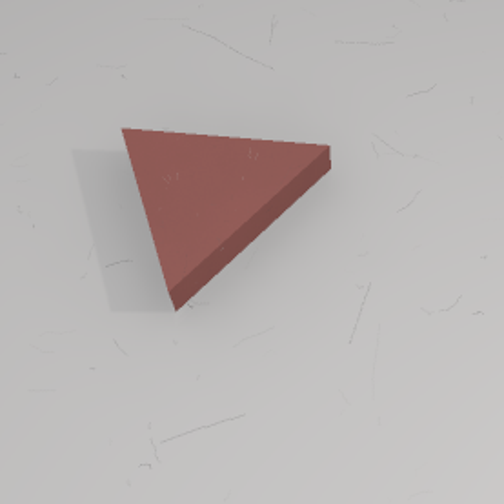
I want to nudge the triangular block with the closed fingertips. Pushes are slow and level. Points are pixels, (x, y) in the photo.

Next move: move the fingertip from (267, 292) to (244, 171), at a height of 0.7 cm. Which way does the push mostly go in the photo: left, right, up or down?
up

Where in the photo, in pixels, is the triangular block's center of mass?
(209, 196)

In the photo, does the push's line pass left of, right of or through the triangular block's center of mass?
Right of it

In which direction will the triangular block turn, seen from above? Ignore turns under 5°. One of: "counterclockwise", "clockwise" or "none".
counterclockwise
